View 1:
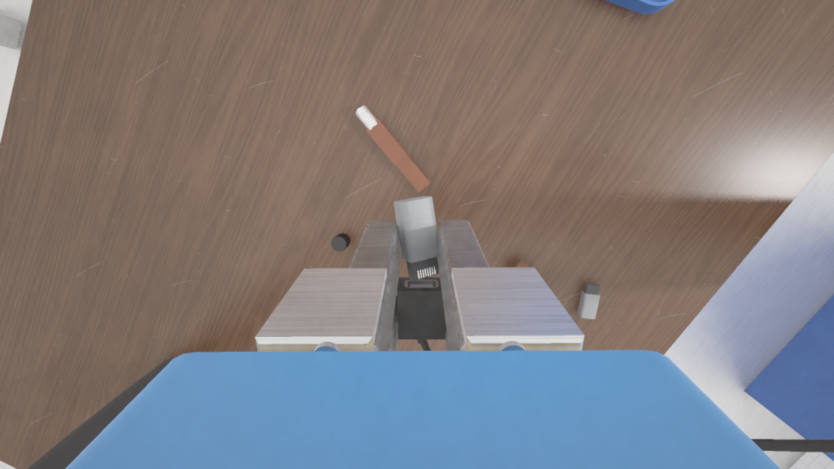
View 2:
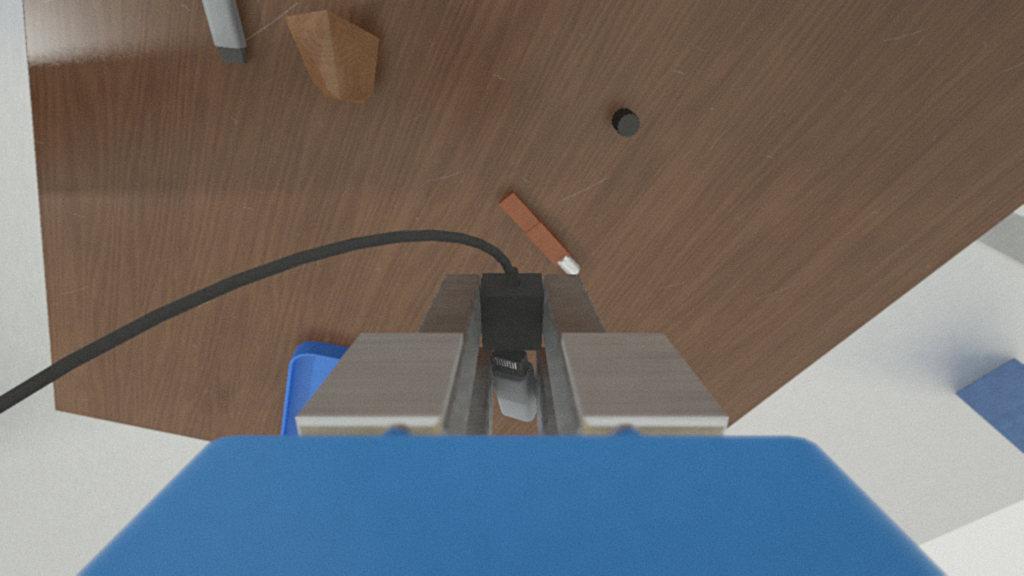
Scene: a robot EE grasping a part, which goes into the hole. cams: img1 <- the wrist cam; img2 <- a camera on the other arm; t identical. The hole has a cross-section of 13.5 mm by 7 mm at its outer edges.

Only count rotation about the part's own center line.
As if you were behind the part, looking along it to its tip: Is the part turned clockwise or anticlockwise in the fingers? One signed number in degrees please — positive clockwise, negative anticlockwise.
-25
